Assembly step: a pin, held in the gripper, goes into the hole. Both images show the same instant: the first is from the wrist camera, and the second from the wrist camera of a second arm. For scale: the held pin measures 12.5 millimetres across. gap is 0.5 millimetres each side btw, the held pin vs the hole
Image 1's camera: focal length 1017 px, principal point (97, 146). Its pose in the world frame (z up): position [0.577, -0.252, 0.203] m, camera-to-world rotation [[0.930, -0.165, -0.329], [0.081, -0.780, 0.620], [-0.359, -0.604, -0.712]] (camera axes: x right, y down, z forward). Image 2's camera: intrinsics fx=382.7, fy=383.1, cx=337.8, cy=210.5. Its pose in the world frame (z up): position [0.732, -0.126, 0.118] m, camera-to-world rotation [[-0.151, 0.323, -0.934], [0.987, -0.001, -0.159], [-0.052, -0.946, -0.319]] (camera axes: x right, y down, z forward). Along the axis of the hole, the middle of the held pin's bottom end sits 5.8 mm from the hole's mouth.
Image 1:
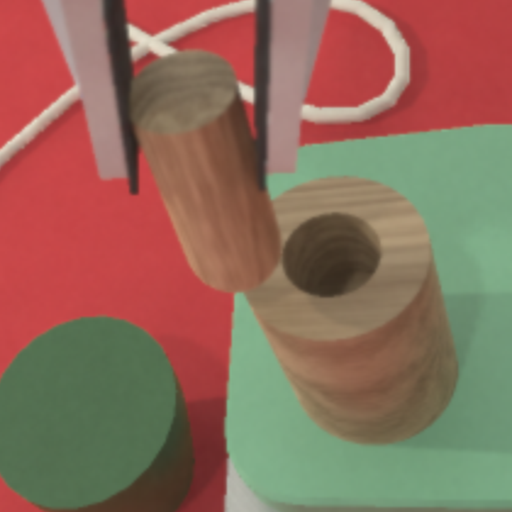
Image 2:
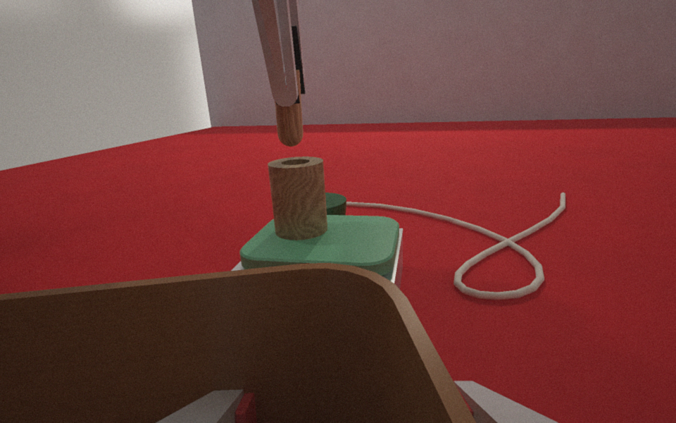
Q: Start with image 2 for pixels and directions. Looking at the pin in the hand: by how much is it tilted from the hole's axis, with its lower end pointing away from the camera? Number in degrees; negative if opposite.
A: 4
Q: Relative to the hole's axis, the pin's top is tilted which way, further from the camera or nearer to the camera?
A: Nearer
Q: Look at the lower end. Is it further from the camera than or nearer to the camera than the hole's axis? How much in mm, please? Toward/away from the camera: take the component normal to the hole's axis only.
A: 11.7 mm further
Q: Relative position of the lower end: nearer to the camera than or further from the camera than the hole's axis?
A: Further
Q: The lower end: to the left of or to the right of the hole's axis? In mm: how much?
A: 1.4 mm left
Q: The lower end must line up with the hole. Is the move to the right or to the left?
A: Right
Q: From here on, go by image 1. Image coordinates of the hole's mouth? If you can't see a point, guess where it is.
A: (330, 253)
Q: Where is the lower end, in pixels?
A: (242, 270)
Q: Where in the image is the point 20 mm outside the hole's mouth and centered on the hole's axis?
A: (298, 167)
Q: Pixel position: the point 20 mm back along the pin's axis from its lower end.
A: (210, 177)
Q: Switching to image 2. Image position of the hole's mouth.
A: (295, 161)
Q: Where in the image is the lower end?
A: (291, 146)
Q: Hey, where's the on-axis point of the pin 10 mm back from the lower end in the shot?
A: (289, 125)
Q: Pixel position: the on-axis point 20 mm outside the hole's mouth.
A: (291, 118)
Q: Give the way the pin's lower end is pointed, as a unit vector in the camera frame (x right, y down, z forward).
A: [0.03, 0.92, 0.39]
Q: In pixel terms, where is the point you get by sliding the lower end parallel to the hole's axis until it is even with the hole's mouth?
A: (292, 157)
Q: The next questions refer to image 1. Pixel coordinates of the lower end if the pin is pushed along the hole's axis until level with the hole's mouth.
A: (253, 292)
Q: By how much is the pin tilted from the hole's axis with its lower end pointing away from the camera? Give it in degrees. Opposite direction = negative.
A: -1
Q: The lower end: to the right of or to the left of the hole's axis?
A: Left
